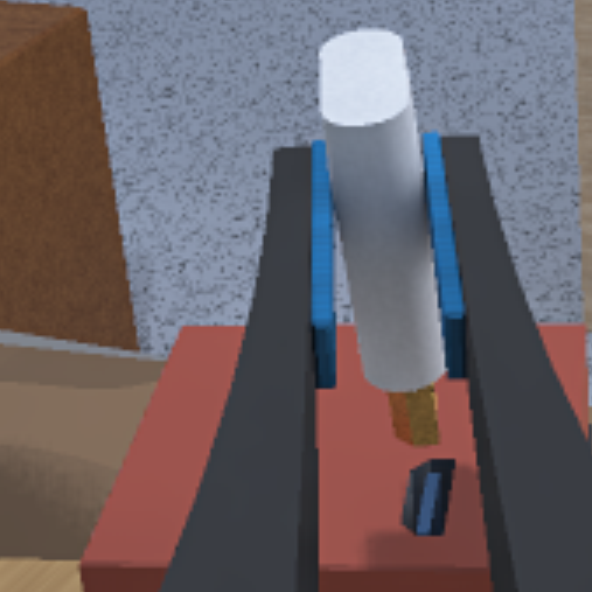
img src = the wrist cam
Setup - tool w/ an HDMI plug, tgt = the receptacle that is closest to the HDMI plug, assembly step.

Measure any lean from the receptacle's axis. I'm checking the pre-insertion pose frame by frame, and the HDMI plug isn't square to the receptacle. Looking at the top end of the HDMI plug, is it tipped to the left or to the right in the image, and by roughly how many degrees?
To the left, about 4°

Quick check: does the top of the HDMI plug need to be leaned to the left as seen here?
No.

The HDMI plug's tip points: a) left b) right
b

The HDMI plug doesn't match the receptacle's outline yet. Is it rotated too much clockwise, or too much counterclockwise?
It's rotated too much counterclockwise.

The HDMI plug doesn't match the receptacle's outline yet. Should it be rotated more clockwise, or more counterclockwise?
It should be rotated more clockwise.

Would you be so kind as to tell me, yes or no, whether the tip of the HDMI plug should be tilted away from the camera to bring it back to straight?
No

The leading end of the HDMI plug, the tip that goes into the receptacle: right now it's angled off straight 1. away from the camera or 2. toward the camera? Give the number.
1

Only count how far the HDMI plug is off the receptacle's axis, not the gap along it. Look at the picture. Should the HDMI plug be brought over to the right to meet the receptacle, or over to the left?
right

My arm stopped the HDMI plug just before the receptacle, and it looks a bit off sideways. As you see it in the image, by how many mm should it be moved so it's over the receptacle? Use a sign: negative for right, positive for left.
-0.6 mm

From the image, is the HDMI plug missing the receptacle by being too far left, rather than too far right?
Yes
